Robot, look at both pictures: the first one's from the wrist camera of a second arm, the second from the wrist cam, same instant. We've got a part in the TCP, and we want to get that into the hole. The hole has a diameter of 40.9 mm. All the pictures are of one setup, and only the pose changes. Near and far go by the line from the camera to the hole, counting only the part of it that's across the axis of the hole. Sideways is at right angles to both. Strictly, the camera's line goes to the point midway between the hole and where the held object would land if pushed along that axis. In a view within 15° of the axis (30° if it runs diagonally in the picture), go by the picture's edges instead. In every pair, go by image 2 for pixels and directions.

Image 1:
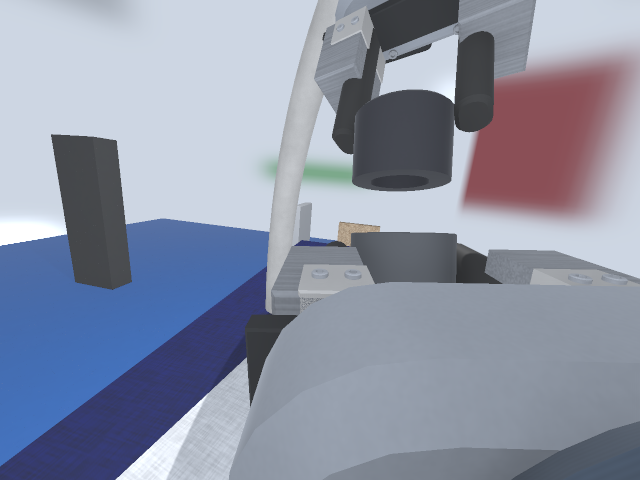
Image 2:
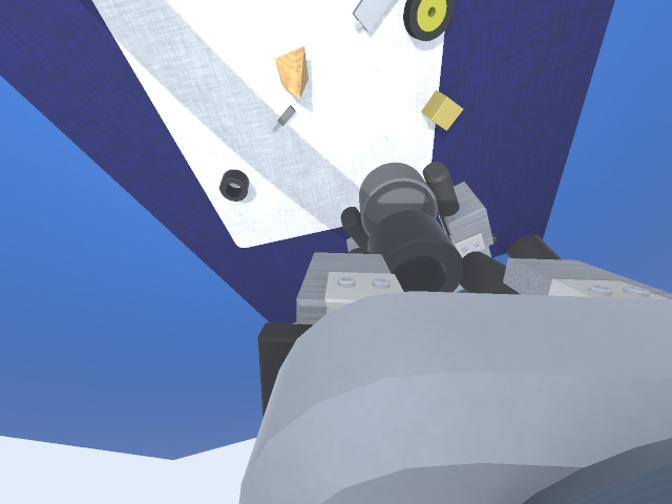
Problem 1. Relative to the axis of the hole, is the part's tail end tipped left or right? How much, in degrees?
right, 2°
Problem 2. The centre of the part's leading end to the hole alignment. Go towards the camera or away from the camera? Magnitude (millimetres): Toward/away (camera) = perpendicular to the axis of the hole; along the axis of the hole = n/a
towards, 6.0 mm
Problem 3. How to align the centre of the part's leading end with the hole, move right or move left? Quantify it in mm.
right, 2.1 mm
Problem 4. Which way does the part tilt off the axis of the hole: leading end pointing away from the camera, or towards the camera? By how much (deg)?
0°
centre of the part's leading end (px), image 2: (405, 244)
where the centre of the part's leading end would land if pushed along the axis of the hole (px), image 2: (398, 225)

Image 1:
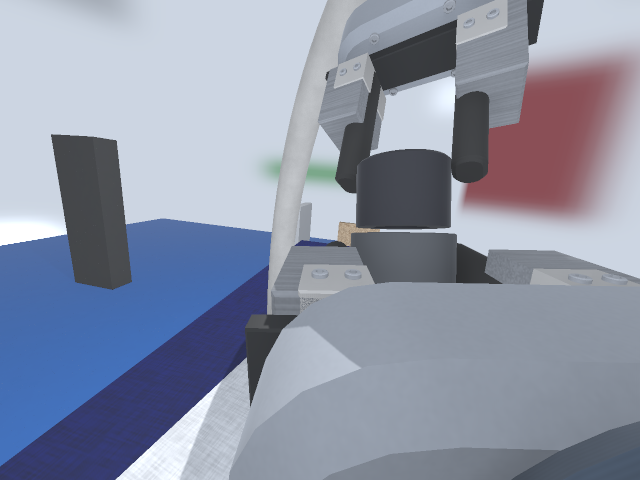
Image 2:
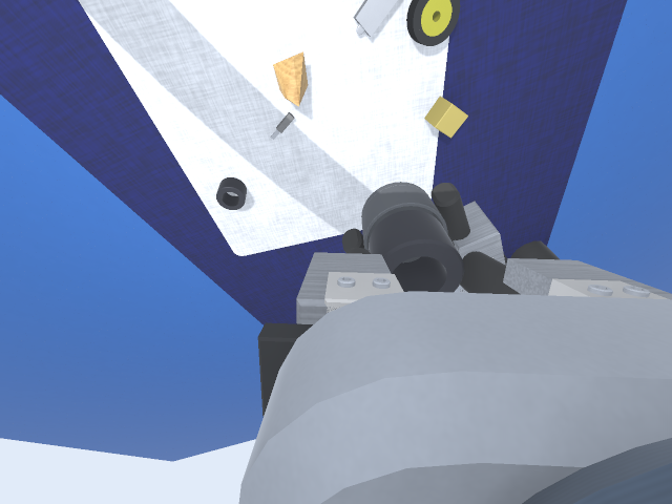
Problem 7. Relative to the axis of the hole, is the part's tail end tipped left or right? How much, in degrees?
0°
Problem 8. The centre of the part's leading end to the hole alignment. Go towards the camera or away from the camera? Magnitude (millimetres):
towards, 0.1 mm
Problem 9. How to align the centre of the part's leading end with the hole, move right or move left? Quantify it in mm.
right, 0.1 mm
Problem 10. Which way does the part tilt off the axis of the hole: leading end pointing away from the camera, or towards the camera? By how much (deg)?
0°
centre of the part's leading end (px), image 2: (406, 244)
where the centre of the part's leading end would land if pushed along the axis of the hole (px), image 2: (405, 241)
